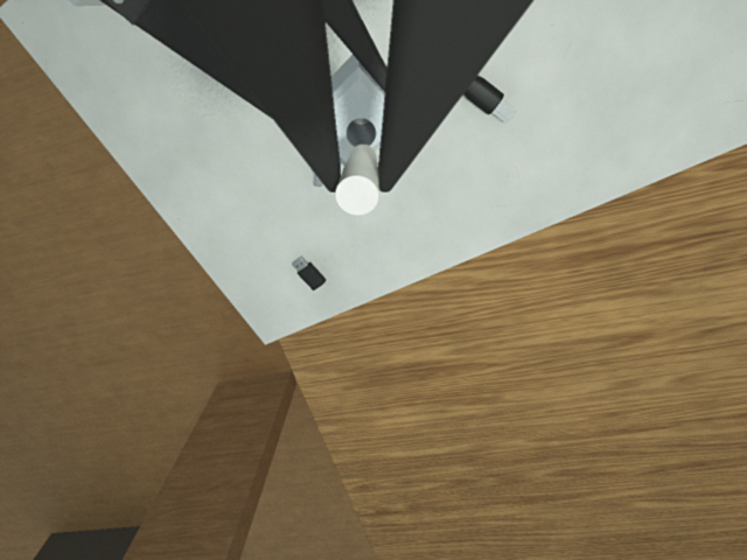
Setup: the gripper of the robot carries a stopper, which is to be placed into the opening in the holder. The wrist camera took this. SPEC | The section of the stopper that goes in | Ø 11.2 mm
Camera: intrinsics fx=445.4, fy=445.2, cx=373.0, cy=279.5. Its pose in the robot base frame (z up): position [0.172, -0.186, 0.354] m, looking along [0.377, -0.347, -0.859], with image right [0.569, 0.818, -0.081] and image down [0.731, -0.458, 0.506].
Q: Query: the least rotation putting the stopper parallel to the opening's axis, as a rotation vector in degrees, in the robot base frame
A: [-3, 3, 0]
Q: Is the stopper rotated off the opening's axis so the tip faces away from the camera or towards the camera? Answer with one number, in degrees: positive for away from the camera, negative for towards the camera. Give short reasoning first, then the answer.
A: If it were straight, the stopper would be seen about 22° from end-on
It's seen about 22° from end-on
Its rear end leans 22 - 22 = 0°
=> 0
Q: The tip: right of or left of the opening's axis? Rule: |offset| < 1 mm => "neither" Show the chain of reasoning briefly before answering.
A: Tip at (363, 157), opening at (361, 133)
Gap along the axis ≈ 29.3 mm
Pushed straight in, it lands at (362, 127)
Its miss has a component of 1.6 px right
Scale that way ≈ 2.59 px/mm
Offset = 1.6 / 2.59 = 0.6 mm
=> neither
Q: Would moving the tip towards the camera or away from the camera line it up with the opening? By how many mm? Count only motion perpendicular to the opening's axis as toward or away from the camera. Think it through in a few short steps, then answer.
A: Tip at (363, 157), opening at (361, 133)
Gap along the axis ≈ 29.3 mm
Pushed straight in, it lands at (362, 127)
Its miss has a component of 6.1 px towards the camera
Scale that way ≈ 2.58 px/mm
Offset = 6.1 / 2.58 = 2.4 mm
=> Away, 2.4 mm
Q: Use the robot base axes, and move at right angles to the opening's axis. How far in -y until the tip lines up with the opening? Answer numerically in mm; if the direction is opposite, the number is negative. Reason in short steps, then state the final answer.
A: Move right ≈ -0.6 mm, along [0.56, 0.82, -0.11]
Move away from the camera ≈ 2.3 mm, along [0.81, -0.57, -0.12]
y: -0.6 × 0.82 + 2.3 × -0.57 = -1.8 mm
=> 1.8
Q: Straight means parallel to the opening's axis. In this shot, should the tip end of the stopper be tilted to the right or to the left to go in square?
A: It should be tilted to the left.
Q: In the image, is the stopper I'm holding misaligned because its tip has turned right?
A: Yes
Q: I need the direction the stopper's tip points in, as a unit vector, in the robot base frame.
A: [-0.11, 0.04, -0.99]
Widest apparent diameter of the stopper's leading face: 26 px
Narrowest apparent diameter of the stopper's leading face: 25 px
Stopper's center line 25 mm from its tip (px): (358, 190)
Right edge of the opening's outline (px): (376, 133)
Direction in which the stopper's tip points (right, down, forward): [0.05, -0.60, 0.80]
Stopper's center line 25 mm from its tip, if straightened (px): (364, 191)
